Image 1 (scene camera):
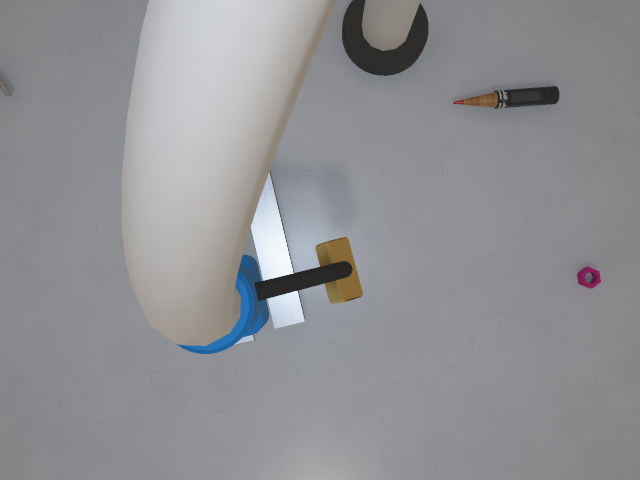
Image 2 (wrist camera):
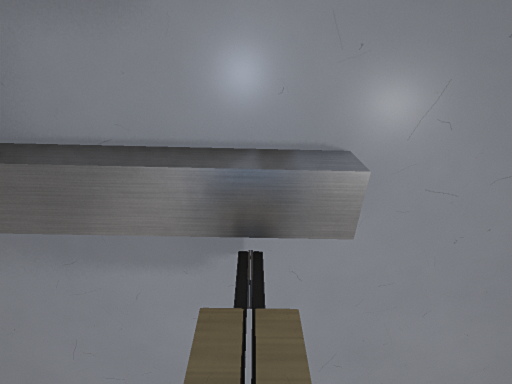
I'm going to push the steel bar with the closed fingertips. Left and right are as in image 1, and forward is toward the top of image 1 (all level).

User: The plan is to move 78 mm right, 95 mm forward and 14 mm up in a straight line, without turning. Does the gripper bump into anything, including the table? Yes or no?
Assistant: Yes
